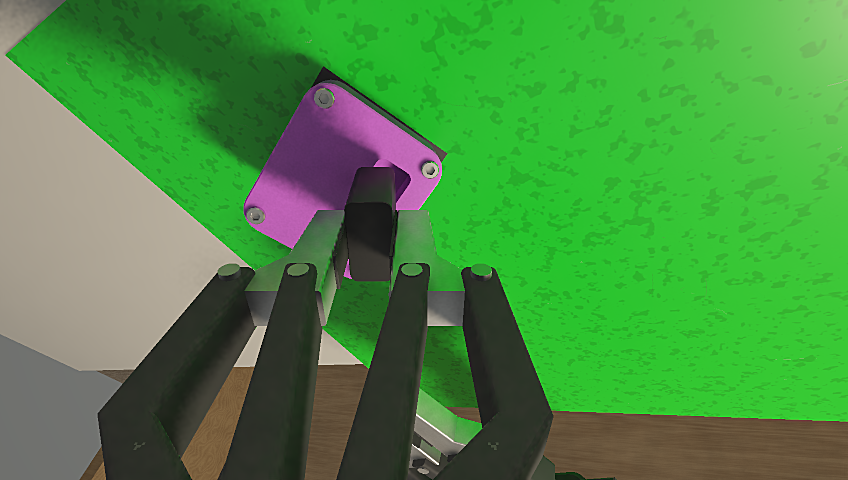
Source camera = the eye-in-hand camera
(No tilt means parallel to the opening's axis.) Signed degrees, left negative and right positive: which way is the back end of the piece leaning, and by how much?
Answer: -3°
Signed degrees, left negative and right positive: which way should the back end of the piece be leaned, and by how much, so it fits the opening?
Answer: +3°
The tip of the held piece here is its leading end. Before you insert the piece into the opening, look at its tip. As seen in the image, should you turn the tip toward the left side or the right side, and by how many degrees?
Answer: The left side, 3 degrees
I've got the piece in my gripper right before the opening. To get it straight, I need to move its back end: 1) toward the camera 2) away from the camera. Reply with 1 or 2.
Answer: 1
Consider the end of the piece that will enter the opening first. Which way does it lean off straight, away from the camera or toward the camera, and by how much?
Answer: Toward the camera, 4°
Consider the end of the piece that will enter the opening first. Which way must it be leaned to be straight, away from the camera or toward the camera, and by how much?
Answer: Away from the camera, 4°
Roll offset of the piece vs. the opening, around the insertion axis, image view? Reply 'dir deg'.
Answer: ccw 35
